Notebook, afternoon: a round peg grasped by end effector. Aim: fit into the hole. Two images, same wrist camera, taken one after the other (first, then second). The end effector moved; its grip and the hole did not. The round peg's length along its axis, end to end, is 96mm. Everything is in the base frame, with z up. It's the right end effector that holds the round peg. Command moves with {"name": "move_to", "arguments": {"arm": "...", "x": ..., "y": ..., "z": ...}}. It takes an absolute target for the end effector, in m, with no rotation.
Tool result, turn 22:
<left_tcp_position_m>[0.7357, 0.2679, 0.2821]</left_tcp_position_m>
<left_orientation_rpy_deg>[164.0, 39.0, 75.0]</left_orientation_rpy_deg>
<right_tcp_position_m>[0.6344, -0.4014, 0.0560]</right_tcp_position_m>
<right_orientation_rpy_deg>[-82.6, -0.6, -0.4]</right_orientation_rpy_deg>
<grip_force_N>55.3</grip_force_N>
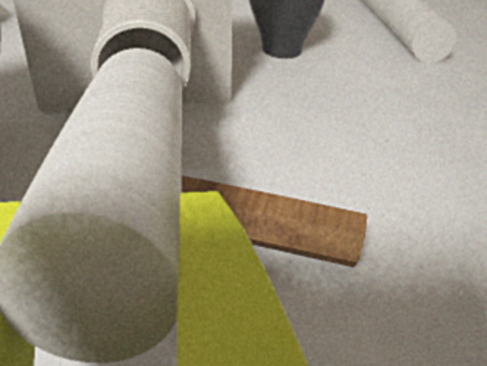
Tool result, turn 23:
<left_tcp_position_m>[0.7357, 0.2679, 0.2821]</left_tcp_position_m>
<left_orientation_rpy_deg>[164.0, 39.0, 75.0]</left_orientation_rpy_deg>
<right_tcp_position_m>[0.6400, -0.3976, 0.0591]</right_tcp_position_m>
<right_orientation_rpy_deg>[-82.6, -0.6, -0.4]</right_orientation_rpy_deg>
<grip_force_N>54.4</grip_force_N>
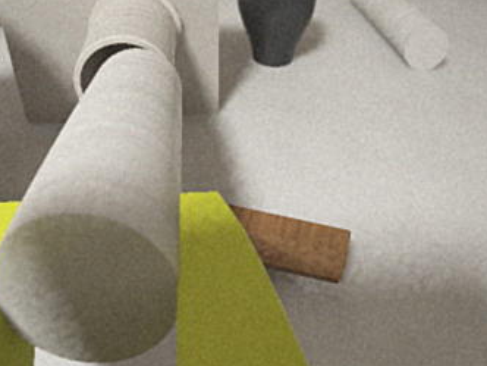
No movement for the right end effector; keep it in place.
{"name": "move_to", "arguments": {"arm": "right", "x": 0.6400, "y": -0.3976, "z": 0.0591}}
